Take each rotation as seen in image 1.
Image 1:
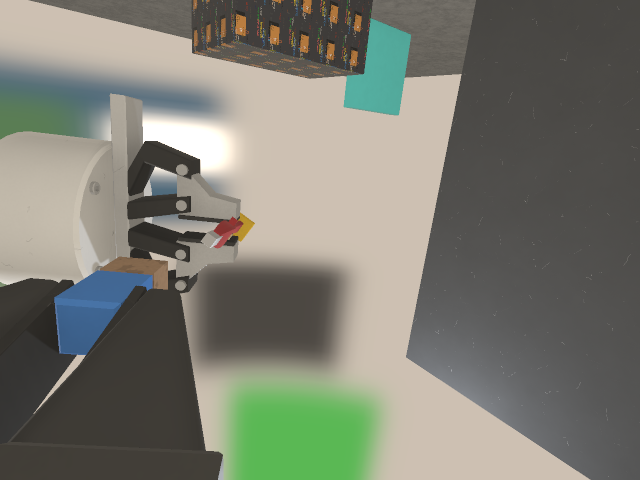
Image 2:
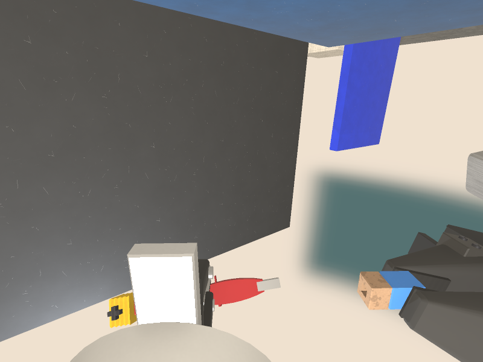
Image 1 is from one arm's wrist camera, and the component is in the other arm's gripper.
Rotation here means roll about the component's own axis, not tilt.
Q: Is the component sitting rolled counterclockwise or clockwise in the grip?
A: Clockwise
